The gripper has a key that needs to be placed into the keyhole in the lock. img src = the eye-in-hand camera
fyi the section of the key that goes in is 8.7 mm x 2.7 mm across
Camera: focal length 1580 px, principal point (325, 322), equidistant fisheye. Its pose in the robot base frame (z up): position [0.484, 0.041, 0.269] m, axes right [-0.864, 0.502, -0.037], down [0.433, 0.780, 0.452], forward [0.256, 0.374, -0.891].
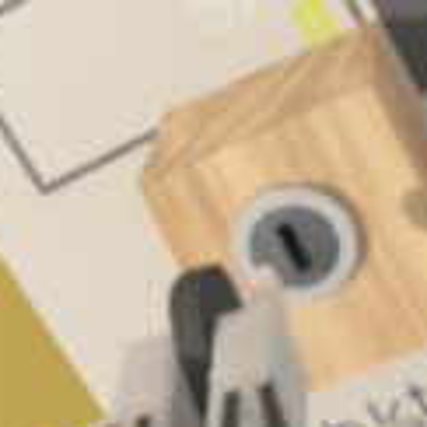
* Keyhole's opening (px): (294, 247)
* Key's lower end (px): (273, 288)
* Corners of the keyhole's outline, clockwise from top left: (273, 227), (290, 220), (314, 267), (298, 274)
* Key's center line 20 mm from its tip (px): (244, 322)
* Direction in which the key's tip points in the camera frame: [0.16, -0.24, 0.96]
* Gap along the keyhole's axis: 23.5 mm
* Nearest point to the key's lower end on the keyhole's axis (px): (285, 313)
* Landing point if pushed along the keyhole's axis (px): (283, 223)
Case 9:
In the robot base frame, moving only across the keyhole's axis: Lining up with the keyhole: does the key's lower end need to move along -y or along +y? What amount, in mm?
4.4 mm +y
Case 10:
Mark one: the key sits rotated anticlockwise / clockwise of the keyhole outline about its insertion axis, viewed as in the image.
clockwise
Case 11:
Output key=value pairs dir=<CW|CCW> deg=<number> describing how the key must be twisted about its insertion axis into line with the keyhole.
dir=CCW deg=7
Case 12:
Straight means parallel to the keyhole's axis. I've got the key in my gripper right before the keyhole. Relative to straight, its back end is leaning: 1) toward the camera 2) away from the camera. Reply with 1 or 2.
1
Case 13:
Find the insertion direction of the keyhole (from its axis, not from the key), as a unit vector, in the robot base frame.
[0.00, 0.00, -1.00]
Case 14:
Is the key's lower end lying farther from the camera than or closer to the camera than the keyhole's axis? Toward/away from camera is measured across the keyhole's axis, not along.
Closer
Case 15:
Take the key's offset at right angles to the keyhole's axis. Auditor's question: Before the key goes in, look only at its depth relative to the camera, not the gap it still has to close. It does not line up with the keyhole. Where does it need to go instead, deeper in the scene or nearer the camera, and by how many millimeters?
Deeper in the scene, 3.8 mm
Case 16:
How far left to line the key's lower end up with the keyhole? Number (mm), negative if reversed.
-2.2
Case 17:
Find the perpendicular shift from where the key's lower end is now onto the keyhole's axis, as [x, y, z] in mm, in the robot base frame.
[0.6, 4.4, 0.0]
